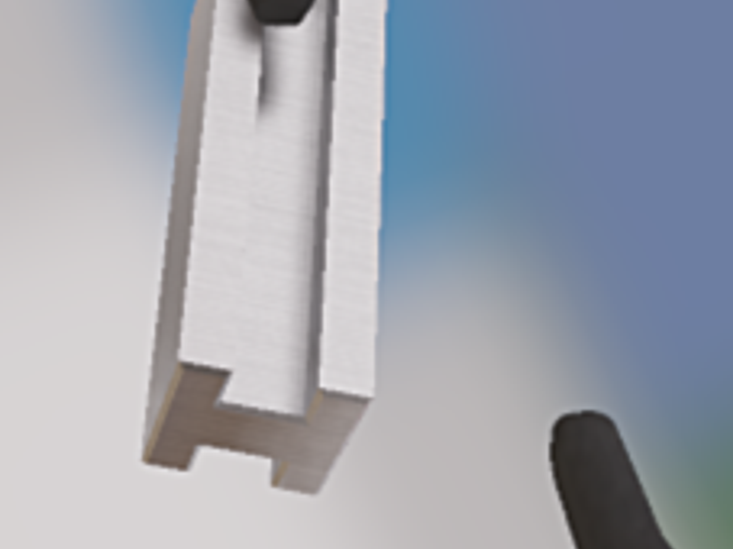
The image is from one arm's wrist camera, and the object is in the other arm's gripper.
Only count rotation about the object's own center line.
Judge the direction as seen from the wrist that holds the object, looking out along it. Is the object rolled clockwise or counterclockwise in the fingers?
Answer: Counterclockwise
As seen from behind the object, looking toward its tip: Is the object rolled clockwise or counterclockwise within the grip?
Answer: Counterclockwise
